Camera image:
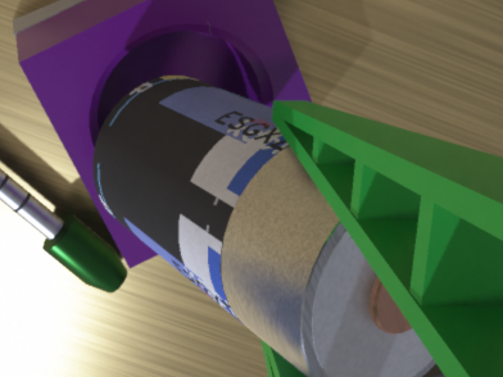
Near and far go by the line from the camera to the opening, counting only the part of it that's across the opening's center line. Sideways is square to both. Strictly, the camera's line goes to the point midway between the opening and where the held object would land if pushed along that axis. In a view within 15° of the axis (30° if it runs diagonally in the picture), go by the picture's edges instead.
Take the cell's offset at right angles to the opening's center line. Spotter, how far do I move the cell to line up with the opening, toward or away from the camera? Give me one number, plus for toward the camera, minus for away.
+2.9 mm
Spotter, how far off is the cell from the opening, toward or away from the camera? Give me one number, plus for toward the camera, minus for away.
-2.9 mm
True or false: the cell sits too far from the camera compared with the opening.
True
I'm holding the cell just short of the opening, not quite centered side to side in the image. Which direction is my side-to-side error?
Leftward.
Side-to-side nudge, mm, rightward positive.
7.3 mm
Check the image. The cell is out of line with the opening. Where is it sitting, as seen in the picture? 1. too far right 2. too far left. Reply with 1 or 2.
2
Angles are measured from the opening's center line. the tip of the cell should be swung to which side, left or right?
right
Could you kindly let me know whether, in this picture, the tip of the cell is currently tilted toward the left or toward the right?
The tip is tilted toward the left.
